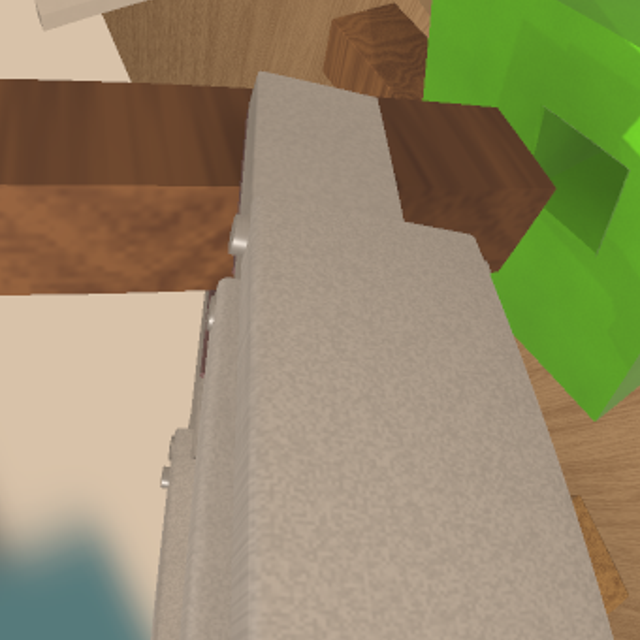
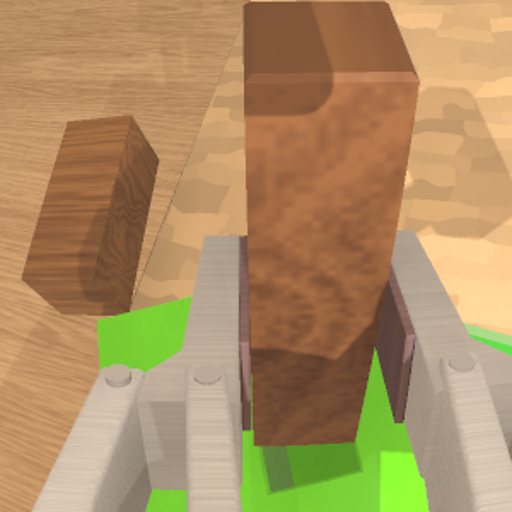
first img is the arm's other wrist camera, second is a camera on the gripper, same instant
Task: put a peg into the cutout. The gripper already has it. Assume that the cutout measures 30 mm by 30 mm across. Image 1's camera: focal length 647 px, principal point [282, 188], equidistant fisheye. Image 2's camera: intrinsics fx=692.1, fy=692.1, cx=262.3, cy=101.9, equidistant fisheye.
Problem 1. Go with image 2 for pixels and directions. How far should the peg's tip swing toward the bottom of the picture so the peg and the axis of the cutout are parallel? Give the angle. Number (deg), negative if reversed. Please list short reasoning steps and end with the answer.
Tip at [301, 405]
50 mm back along its center line: [308, 302]
If it were straight, that would be at [258, 350]
The difference has a component of 47.4 px toward the top of the picture
At about 3.76 px/mm, that's 47.4 / 3.76 = 12.6 mm
Its rear end leans asin(12.6 / 50) = 15° that way, so its tip points toward the bottom of the picture
Answer: -15

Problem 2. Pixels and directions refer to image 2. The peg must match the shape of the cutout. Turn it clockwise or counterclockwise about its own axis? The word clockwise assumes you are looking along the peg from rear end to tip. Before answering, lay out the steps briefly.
Across its tip, its midline runs from [256, 406] to [345, 403]
Matched to the cutout, that would run from [257, 411] to [344, 398]
So it's rolled about 7° clockwise
Answer: Counterclockwise

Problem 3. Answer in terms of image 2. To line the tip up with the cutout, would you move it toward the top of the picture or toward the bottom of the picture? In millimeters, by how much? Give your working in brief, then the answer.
Tip at [301, 405], cutout at [305, 439]
Gap along the axis ≈ 22.8 mm
Pushed straight in, it lands at [315, 422]
Its miss has a component of 15.3 px toward the top of the picture
Scale that way ≈ 2.86 px/mm
Offset = 15.3 / 2.86 = 5.3 mm
Answer: 5.3 mm down

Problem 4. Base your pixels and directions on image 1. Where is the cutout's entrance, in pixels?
[569, 182]

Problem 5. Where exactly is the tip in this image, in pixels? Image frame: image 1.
[502, 189]

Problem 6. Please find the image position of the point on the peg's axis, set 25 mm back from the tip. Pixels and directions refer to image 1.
[419, 189]

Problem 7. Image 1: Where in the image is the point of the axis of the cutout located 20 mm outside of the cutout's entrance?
[519, 209]

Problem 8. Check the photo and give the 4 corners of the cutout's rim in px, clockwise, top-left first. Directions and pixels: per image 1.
[542, 108], [626, 170], [593, 254], [522, 192]

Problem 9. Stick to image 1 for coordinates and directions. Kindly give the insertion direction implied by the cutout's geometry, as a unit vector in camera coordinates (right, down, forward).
[0.88, -0.34, 0.33]

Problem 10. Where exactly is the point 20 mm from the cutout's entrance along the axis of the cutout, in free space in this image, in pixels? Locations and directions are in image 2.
[292, 424]

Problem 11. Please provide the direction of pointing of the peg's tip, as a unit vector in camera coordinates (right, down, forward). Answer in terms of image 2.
[0.00, 0.83, 0.56]

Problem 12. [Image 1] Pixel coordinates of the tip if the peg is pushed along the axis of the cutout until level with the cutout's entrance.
[561, 160]
